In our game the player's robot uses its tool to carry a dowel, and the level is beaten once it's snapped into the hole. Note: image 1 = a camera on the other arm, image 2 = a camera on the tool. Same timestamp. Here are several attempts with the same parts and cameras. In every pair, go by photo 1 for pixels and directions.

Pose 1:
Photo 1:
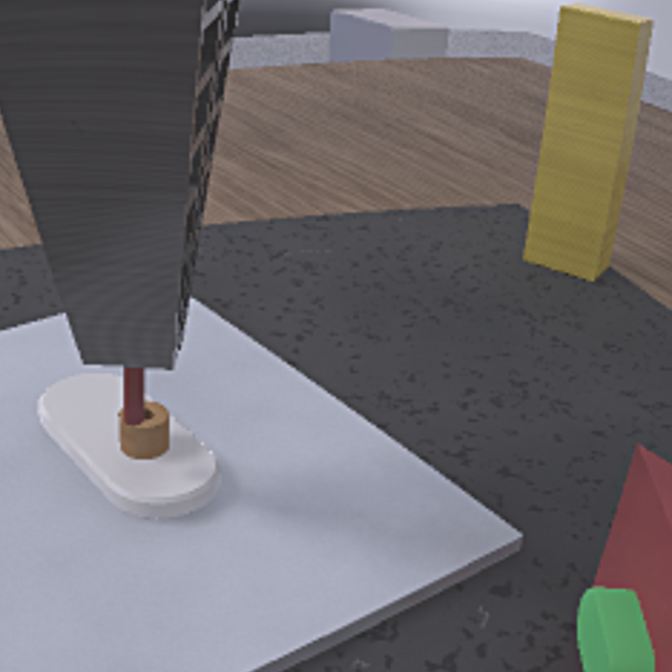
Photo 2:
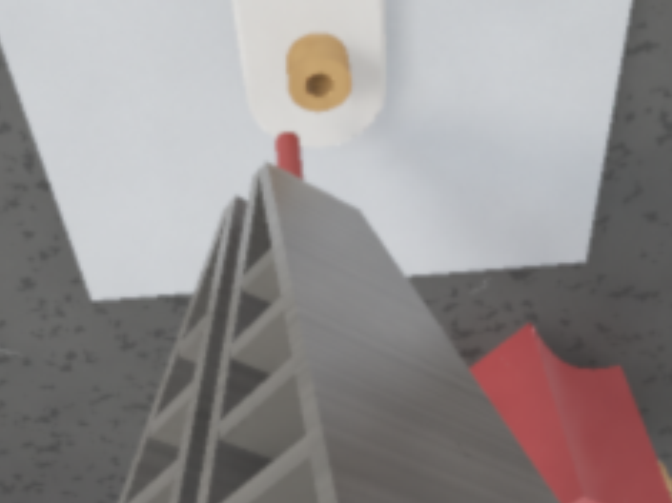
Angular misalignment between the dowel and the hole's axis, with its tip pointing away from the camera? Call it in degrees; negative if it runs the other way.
+2.2

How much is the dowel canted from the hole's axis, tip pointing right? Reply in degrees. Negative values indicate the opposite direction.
-2.5

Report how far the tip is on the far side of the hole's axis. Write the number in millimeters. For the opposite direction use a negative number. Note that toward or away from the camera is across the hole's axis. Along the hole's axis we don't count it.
-8.9
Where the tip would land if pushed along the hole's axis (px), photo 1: x=134, y=438

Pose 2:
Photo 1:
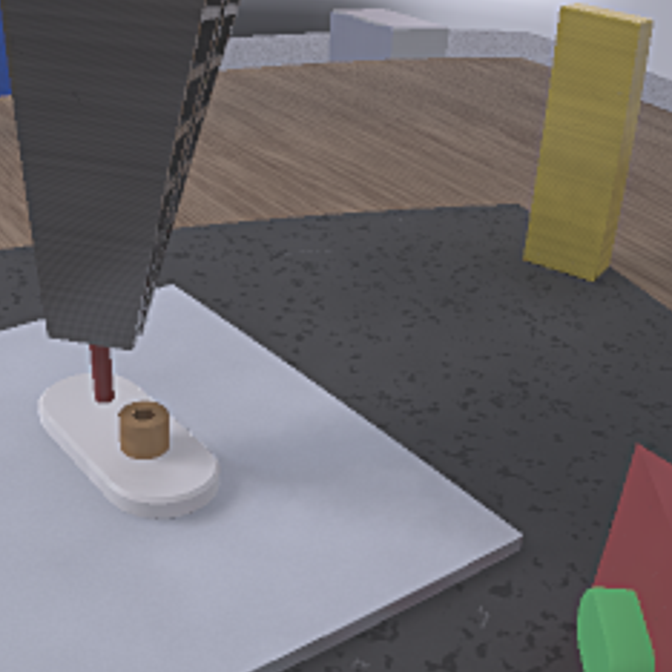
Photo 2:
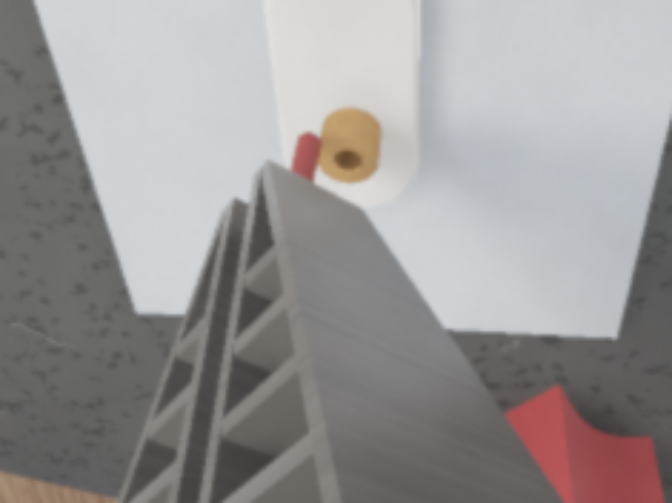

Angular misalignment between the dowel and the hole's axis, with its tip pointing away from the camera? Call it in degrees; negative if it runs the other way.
-1.2

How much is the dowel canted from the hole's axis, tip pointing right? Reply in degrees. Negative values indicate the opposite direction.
+1.9

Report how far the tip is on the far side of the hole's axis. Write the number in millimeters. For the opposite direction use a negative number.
+2.9
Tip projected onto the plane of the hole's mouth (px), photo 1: x=105, y=408
